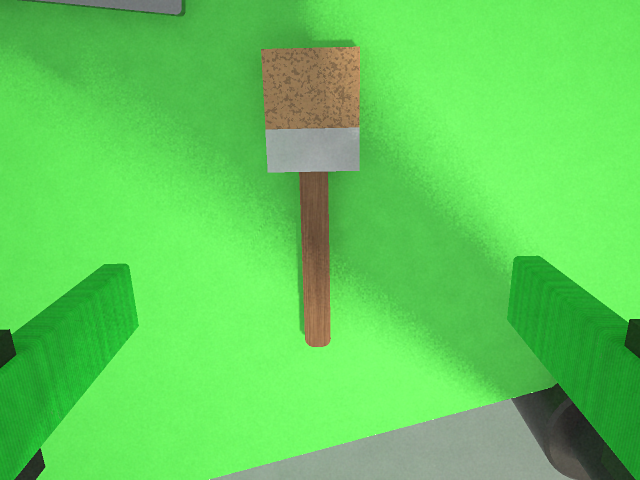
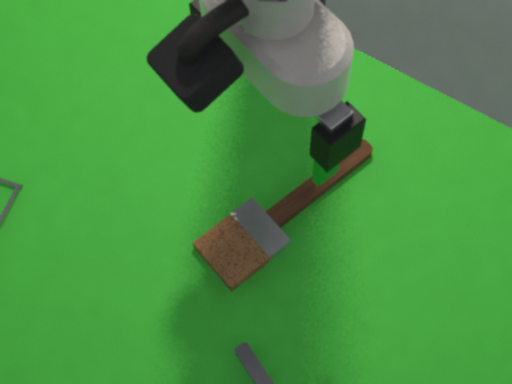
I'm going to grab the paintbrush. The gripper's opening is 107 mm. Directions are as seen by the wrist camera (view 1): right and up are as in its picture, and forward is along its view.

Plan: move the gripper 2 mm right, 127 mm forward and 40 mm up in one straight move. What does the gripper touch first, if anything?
Nothing

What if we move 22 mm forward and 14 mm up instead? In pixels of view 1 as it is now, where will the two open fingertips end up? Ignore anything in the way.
[162, 244] and [480, 237]

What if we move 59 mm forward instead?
[194, 277] and [449, 272]

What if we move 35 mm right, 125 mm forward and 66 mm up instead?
[287, 151] and [478, 146]

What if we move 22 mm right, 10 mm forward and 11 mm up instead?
[221, 255] and [567, 249]
